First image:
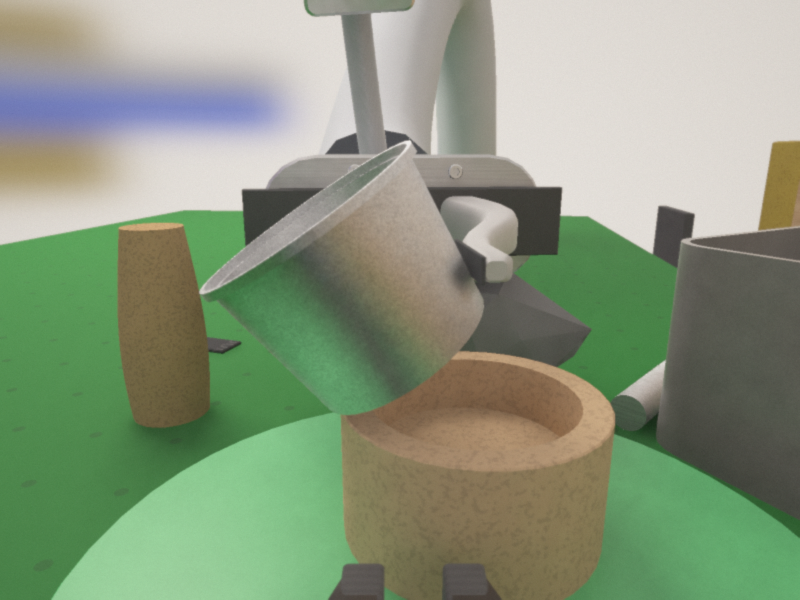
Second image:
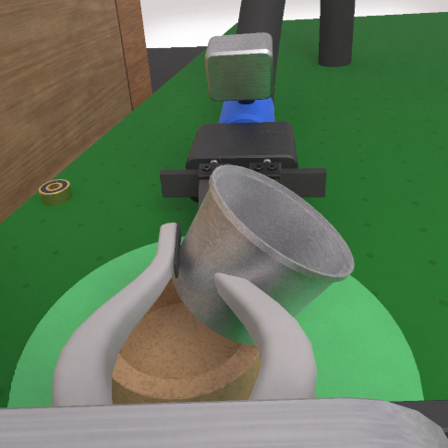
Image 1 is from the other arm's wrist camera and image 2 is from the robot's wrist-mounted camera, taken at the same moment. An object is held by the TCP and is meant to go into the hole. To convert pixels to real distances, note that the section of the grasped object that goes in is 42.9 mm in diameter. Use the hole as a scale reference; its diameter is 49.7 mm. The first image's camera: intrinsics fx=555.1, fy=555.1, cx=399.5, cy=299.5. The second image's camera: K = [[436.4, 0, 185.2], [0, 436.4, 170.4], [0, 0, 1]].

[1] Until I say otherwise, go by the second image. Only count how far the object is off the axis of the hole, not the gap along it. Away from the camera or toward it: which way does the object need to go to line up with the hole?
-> away

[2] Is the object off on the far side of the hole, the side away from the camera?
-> No

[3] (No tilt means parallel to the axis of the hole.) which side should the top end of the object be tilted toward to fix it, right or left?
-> left

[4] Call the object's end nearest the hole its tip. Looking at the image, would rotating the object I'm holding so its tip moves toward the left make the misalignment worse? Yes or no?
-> Yes

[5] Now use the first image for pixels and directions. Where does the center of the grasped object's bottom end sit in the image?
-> [402, 346]

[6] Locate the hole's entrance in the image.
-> [473, 396]

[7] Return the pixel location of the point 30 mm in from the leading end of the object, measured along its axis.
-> [324, 240]

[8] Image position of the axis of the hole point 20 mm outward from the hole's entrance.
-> [476, 316]

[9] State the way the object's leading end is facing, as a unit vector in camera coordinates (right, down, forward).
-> [0.55, 0.77, 0.31]

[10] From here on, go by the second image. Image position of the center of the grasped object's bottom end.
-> [224, 292]

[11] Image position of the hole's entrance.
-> [180, 320]

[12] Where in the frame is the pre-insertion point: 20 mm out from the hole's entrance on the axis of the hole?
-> [174, 279]

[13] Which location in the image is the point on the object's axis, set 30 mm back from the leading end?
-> [271, 230]

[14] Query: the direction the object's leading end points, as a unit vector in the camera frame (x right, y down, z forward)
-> [-0.48, 0.79, 0.39]

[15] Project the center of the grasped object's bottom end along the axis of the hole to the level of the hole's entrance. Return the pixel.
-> [226, 319]

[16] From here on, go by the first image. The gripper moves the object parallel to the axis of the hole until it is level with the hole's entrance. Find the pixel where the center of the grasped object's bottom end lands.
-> [401, 399]

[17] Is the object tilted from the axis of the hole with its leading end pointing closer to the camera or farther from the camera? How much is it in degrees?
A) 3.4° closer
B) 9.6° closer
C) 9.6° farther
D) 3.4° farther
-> C
